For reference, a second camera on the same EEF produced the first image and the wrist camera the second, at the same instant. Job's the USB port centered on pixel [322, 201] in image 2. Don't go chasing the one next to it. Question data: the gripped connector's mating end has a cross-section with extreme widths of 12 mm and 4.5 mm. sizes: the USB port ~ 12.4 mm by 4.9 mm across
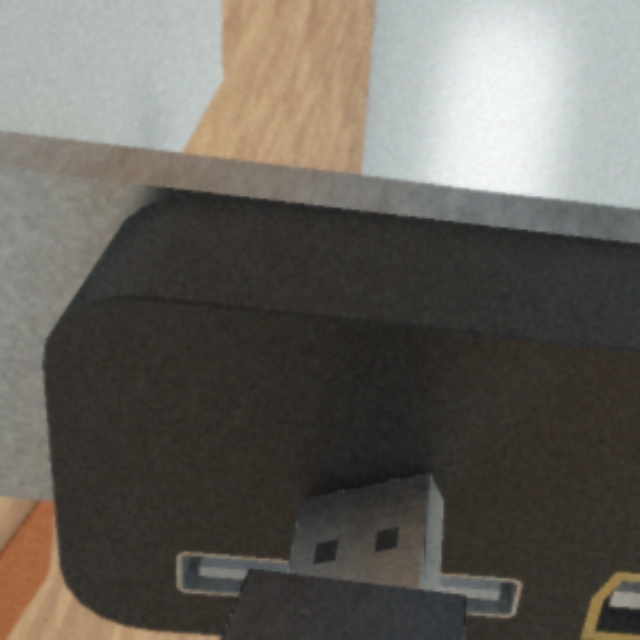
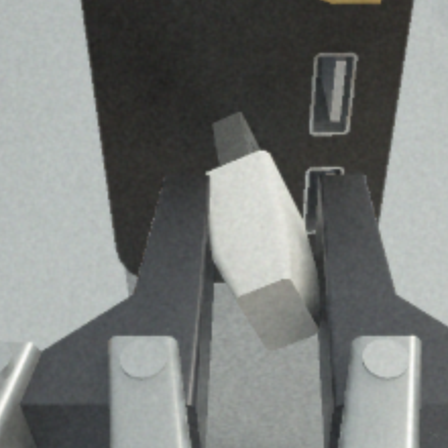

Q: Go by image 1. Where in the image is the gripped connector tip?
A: [372, 499]
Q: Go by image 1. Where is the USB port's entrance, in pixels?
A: [248, 577]
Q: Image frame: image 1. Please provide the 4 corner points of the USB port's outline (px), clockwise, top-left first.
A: [181, 554], [316, 565], [313, 599], [181, 588]
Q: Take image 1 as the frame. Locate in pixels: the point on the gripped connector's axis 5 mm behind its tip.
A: [366, 553]
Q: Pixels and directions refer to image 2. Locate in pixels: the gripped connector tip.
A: [242, 148]
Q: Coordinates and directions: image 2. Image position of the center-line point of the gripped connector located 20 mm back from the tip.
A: [262, 240]
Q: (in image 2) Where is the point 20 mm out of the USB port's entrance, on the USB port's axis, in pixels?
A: [340, 297]
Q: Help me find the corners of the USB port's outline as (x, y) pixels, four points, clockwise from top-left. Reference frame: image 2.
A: [309, 169], [341, 169], [335, 230], [304, 231]
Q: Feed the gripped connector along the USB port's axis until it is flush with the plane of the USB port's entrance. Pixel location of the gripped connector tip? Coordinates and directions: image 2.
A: [242, 147]
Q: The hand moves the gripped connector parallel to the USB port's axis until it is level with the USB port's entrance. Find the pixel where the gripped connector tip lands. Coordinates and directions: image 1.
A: [373, 496]
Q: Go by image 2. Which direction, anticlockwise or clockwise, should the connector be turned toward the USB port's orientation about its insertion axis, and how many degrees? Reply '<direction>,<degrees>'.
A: clockwise,23
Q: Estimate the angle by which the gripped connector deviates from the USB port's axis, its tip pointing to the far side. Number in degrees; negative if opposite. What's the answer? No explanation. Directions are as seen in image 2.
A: 2
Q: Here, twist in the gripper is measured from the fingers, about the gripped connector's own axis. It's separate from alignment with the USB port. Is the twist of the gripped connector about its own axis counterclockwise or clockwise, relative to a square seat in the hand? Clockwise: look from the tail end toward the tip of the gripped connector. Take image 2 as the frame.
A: counterclockwise
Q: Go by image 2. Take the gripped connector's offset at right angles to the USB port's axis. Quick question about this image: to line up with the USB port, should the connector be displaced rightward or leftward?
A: It should be displaced rightward.
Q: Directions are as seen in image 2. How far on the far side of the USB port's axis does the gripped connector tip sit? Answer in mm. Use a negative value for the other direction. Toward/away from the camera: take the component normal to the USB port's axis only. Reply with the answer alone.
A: -12.3
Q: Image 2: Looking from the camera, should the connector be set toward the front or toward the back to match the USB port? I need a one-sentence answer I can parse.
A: It should be set toward the back.
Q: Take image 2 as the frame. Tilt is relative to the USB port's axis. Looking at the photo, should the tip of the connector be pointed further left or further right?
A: It should be pointed further right.
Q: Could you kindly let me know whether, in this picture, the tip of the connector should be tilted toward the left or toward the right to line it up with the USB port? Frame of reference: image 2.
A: The tip should be tilted toward the right.
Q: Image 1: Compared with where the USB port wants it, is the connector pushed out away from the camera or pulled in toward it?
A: Pulled in
